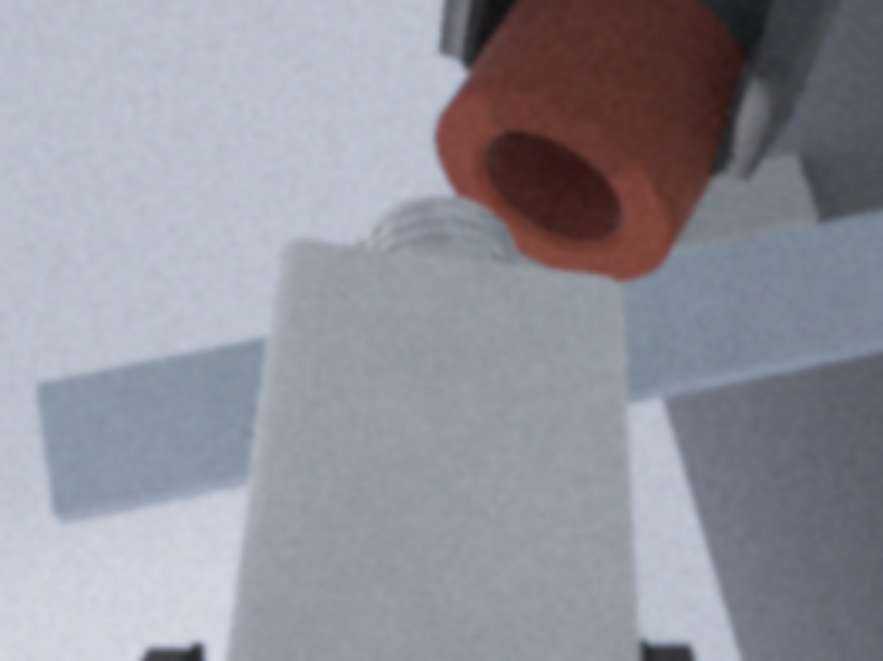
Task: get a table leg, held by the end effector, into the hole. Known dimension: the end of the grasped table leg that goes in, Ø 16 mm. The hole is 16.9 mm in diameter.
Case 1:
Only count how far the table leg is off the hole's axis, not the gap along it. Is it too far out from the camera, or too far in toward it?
Too far in toward the camera, 1 mm.
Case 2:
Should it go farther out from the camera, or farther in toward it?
Farther out from the camera, 1 mm.
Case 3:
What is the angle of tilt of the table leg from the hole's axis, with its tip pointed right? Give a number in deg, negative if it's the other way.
-19
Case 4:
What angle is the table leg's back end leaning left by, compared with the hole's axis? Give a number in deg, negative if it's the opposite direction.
-19
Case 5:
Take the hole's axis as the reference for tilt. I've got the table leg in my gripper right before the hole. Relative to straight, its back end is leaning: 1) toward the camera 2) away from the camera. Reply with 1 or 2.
1
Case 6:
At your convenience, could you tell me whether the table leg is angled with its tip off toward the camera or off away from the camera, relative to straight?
Away
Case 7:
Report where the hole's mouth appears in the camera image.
(548, 193)
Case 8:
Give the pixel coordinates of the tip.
(439, 254)
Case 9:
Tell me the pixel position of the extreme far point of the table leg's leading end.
(419, 305)
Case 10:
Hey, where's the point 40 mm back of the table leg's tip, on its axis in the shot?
(425, 547)
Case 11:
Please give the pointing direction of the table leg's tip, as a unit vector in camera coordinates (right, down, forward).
[0.00, -0.68, 0.73]
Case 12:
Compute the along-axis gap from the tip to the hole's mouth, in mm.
14 mm
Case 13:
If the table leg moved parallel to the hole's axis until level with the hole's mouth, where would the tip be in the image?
(505, 156)
